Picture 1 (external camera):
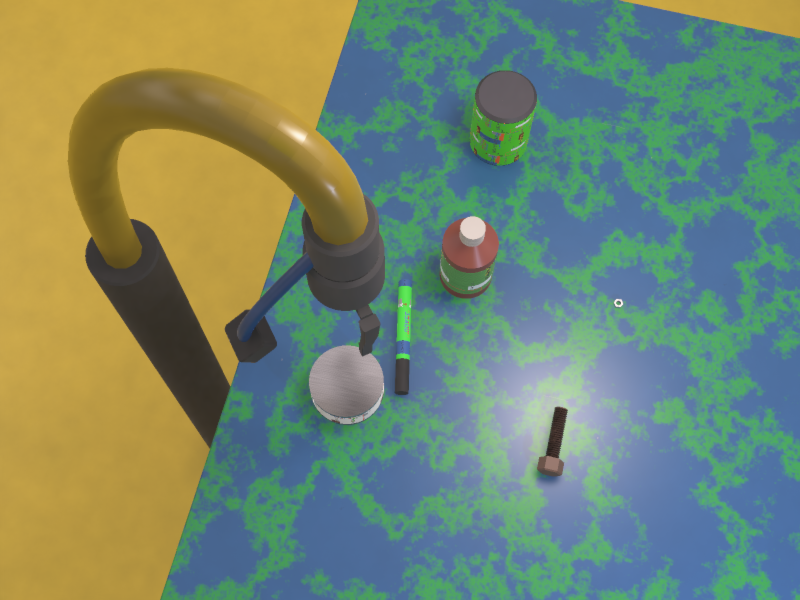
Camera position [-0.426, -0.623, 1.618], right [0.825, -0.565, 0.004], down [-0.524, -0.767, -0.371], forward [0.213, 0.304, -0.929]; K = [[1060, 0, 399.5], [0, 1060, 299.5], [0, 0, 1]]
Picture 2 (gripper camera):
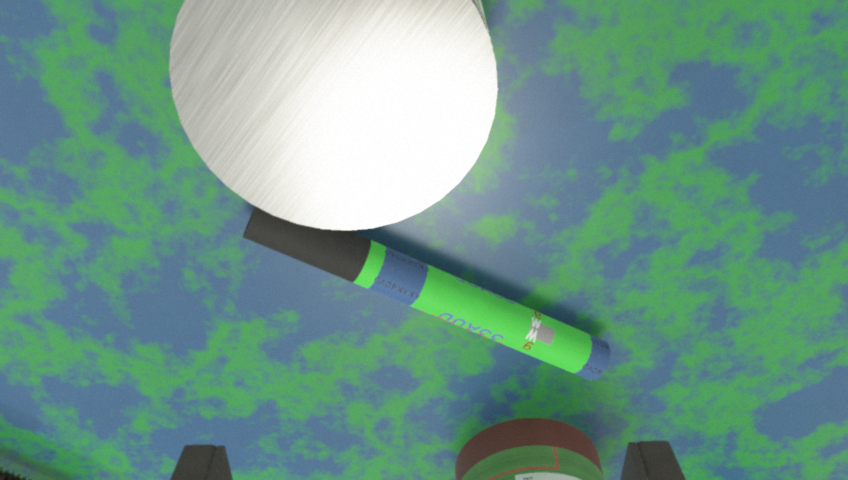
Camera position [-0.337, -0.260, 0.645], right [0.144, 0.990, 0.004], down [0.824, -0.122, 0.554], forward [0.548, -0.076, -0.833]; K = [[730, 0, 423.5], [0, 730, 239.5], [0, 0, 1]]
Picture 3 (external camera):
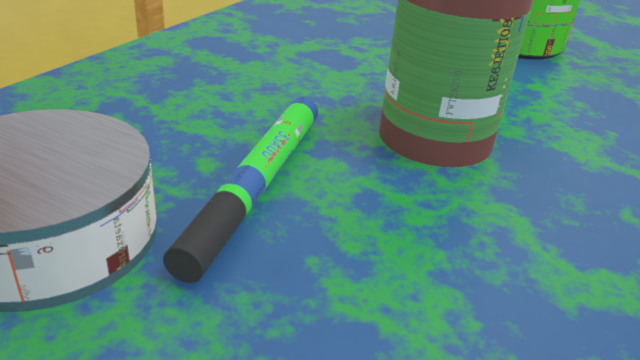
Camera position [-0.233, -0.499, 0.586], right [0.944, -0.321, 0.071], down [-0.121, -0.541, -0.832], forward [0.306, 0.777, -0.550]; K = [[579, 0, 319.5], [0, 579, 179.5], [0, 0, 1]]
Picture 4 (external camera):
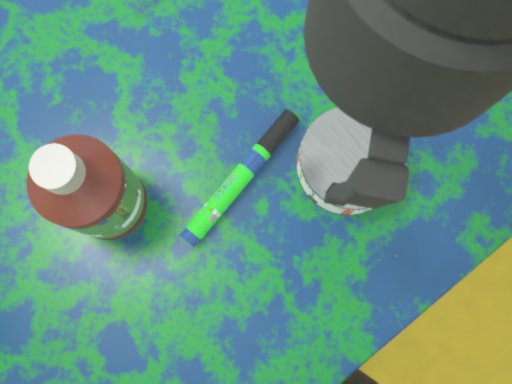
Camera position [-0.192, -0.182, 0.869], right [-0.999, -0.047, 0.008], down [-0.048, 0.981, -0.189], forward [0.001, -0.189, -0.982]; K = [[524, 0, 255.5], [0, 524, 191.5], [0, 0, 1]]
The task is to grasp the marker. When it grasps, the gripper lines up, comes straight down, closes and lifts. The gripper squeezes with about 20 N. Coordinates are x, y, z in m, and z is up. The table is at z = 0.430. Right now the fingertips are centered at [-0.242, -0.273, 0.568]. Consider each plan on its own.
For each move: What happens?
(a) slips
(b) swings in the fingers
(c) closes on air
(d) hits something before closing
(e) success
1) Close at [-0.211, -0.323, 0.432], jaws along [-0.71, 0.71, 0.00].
d
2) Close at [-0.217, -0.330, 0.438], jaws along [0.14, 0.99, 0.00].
a
